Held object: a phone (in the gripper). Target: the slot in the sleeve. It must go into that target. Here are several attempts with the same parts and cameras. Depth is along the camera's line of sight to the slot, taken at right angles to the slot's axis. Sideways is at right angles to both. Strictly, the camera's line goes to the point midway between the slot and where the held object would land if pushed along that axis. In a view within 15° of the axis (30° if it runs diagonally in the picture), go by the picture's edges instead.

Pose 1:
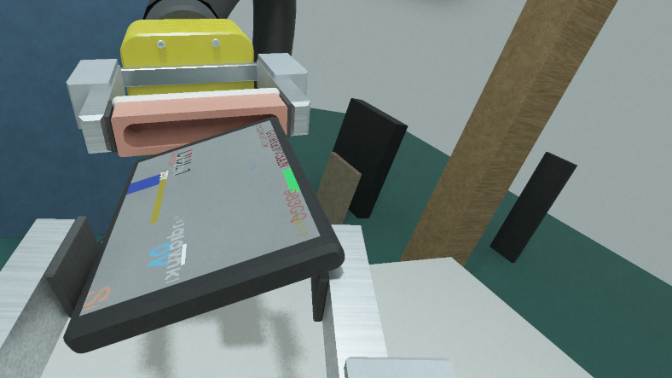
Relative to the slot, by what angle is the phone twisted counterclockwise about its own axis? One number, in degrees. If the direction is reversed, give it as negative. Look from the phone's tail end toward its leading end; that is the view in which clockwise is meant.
16
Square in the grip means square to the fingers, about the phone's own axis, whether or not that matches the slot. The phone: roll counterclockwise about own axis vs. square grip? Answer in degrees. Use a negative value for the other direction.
17
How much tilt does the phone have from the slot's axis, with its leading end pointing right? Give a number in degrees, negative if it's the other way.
5
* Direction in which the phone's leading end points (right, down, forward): [-0.17, -0.46, 0.87]

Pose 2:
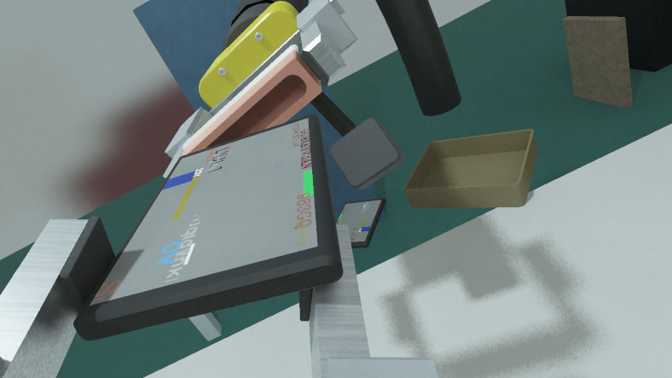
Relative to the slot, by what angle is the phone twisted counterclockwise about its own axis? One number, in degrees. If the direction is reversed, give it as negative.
-22
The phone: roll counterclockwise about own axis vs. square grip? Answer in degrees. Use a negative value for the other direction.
21
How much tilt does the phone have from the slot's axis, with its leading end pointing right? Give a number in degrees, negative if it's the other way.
2
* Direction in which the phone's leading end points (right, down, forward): [0.02, -0.48, 0.88]

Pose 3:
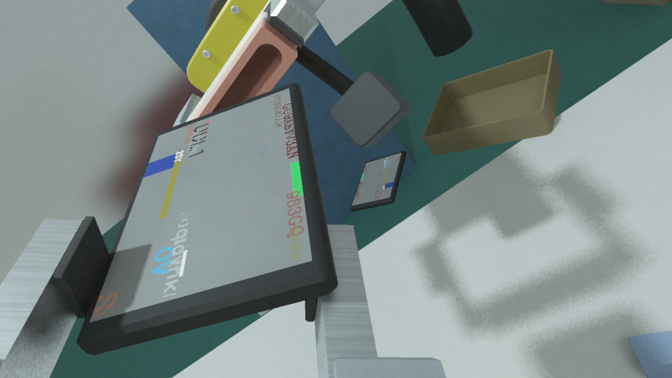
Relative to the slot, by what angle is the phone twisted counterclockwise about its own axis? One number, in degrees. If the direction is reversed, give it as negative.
-32
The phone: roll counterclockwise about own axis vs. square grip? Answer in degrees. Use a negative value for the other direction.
22
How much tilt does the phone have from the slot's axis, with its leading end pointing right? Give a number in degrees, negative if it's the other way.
-3
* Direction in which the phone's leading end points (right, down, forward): [-0.05, -0.63, 0.77]

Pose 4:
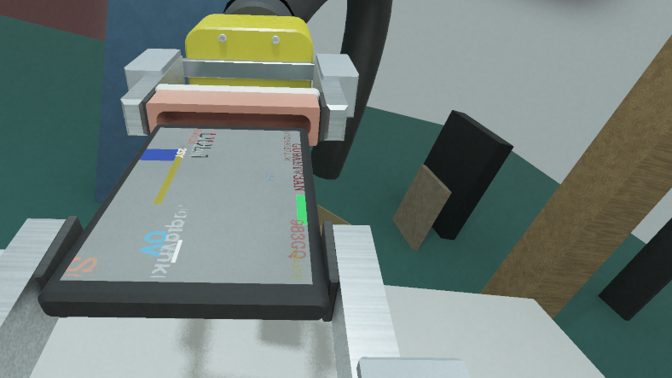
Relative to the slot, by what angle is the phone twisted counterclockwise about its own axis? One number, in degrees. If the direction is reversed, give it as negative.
0
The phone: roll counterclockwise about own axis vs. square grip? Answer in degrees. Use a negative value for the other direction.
0
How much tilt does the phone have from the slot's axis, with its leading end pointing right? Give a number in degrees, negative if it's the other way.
0
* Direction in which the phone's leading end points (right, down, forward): [-0.01, -0.53, 0.85]

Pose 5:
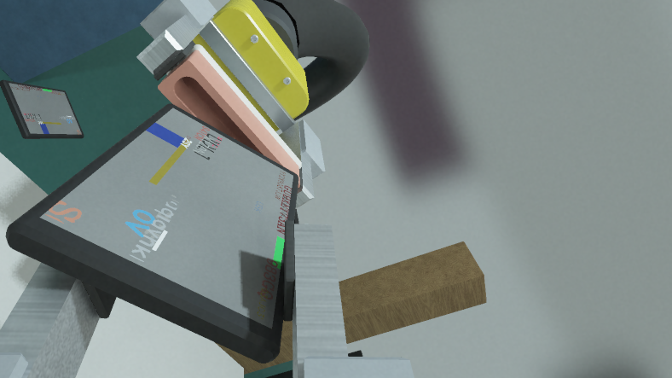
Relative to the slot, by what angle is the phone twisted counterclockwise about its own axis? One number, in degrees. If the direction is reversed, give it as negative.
22
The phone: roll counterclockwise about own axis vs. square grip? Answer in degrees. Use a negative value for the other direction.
-29
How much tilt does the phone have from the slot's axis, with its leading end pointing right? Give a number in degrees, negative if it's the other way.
6
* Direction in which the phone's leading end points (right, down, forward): [0.08, -0.45, 0.89]

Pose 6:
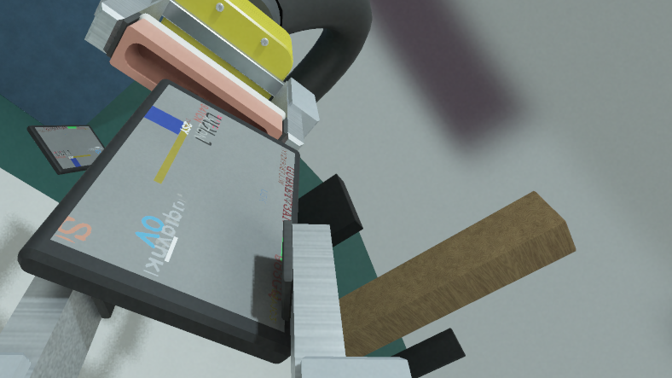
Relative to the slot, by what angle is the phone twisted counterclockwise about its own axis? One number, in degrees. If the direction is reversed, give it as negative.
6
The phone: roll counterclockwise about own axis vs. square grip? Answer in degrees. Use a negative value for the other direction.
-29
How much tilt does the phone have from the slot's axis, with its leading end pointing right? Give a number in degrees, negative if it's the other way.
1
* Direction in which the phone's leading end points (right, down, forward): [0.05, -0.59, 0.81]
